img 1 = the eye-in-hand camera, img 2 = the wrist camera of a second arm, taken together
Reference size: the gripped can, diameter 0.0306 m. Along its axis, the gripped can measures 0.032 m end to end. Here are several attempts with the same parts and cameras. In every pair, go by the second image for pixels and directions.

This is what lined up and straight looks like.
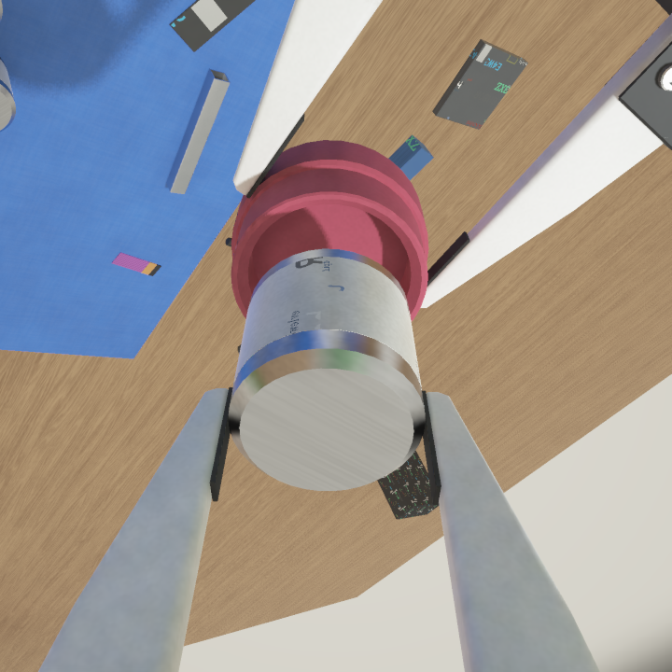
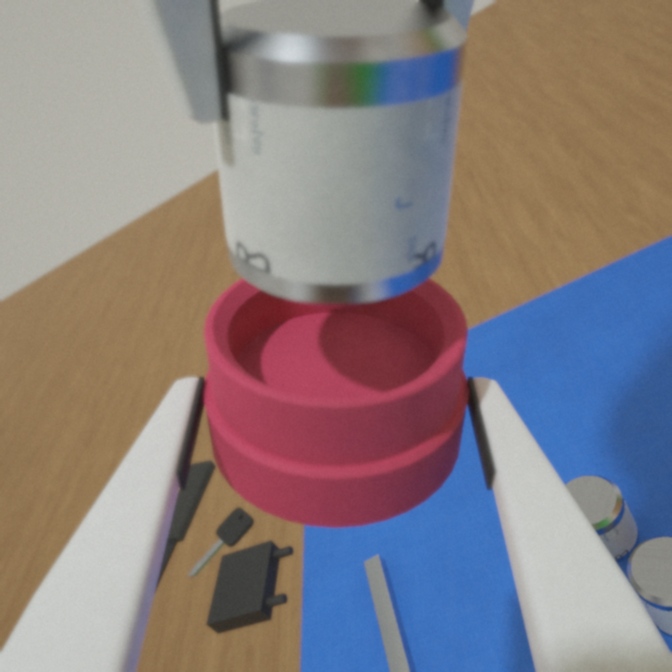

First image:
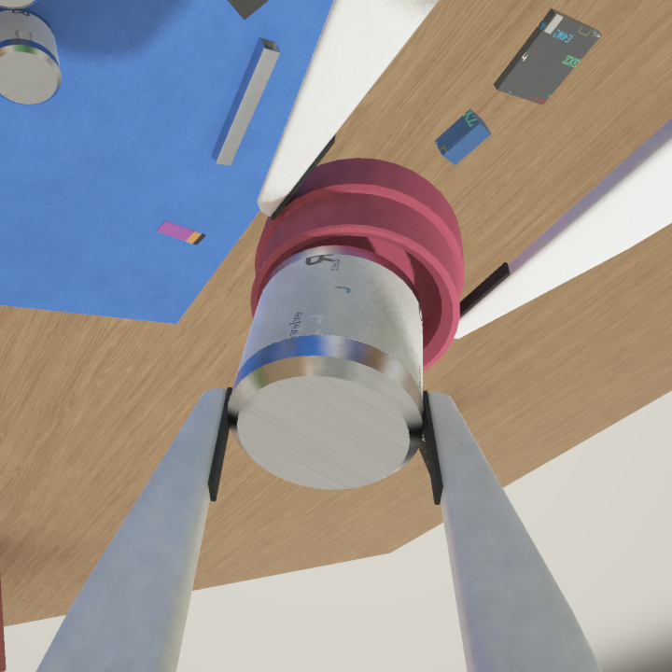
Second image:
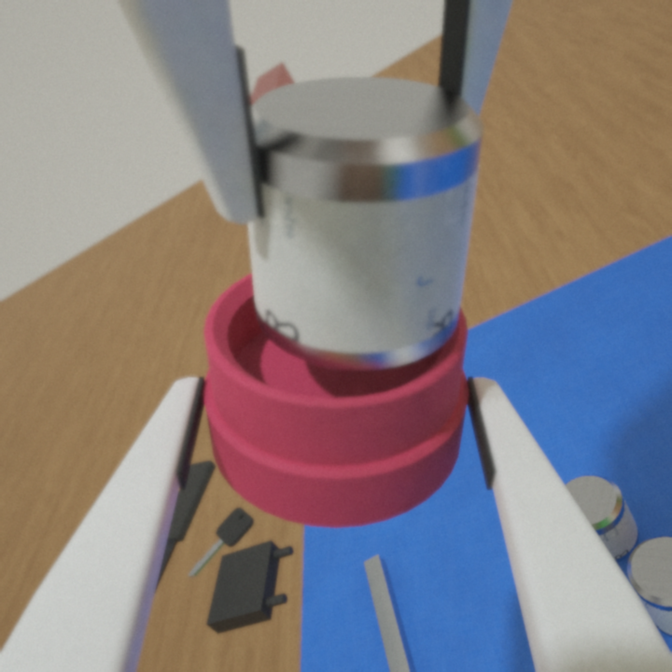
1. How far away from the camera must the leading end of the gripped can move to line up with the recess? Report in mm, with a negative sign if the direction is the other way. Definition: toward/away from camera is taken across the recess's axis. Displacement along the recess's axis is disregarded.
0.3
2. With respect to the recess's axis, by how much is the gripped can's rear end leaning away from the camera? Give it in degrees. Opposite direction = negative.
0
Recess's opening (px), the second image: (335, 317)

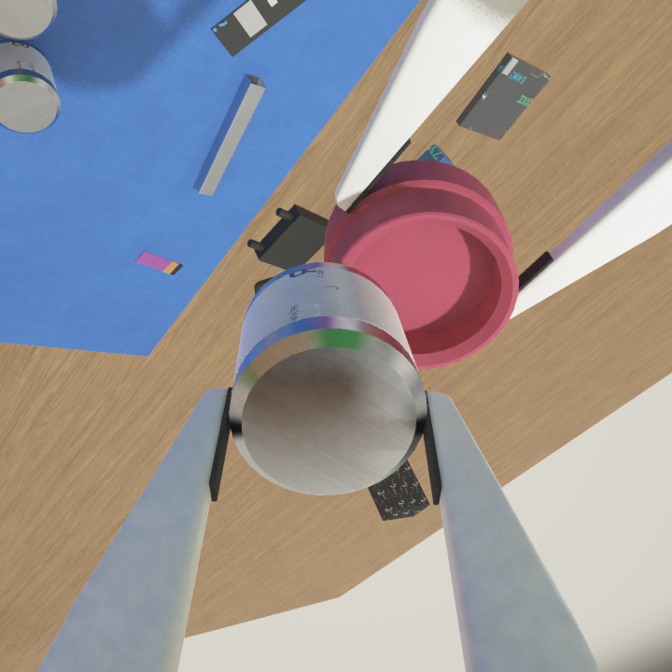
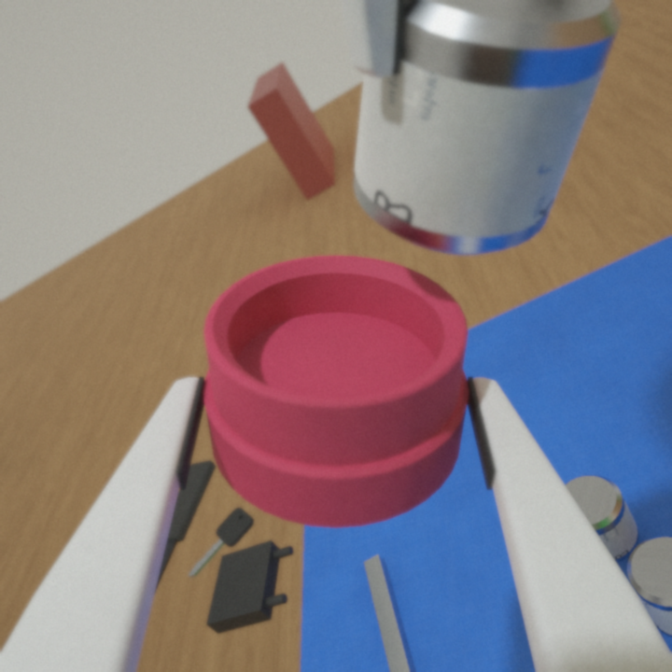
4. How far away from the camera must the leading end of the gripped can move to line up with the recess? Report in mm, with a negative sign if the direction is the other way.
-14.4
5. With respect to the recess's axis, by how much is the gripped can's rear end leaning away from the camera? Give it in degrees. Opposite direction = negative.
-10
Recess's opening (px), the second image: (335, 317)

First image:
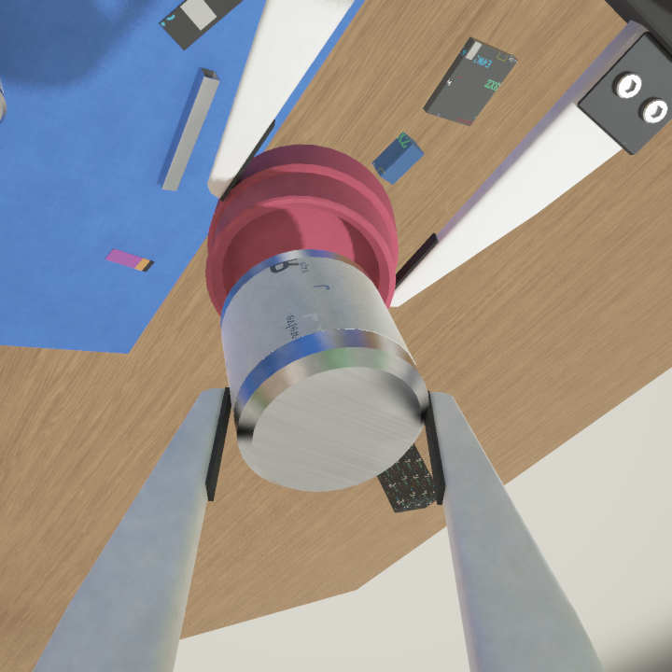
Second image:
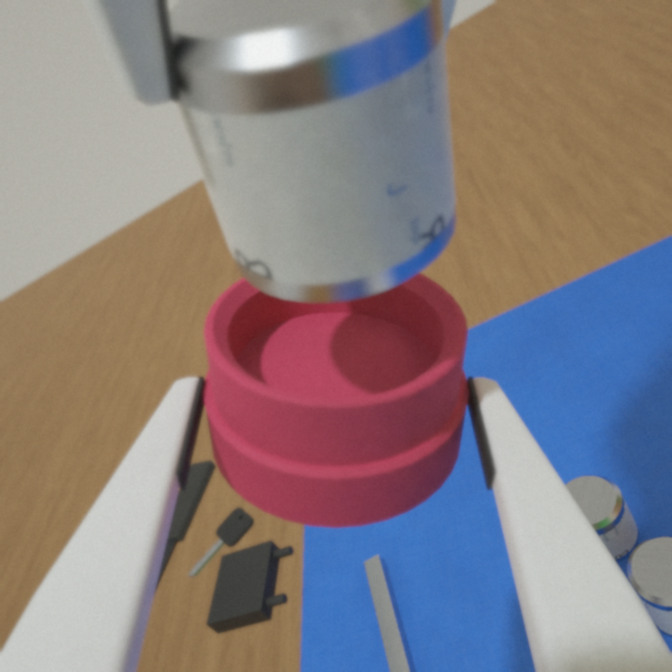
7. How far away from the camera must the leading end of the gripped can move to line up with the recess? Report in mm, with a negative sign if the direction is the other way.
2.6
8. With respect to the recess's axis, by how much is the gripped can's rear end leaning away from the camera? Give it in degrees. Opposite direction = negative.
-8
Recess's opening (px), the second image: (335, 317)

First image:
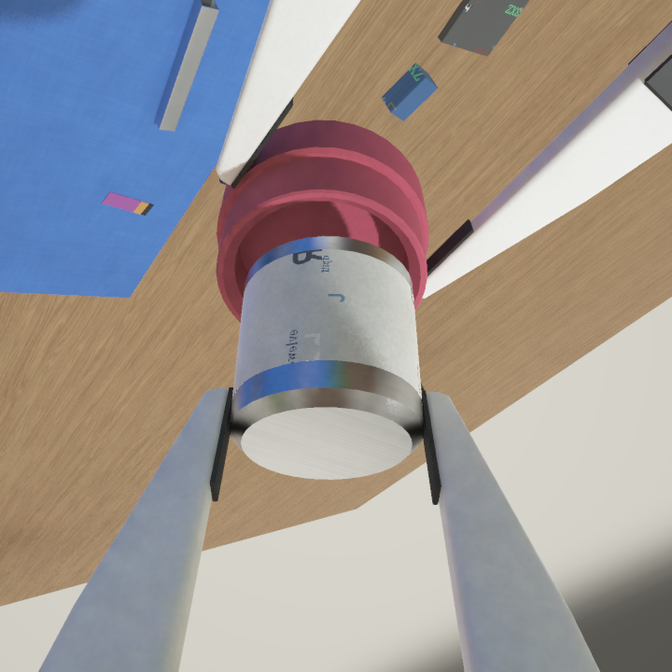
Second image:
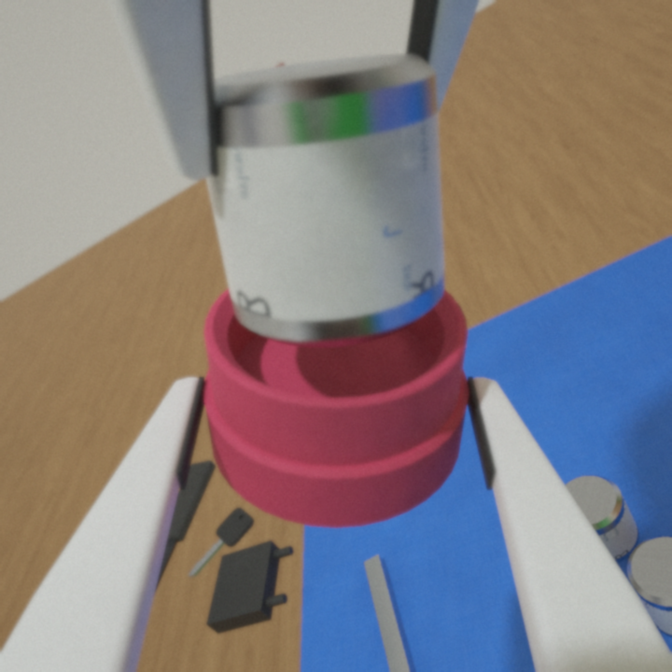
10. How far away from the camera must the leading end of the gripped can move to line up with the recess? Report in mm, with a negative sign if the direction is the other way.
3.2
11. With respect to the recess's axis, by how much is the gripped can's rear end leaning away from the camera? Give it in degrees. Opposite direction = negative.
9
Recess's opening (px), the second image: (335, 317)
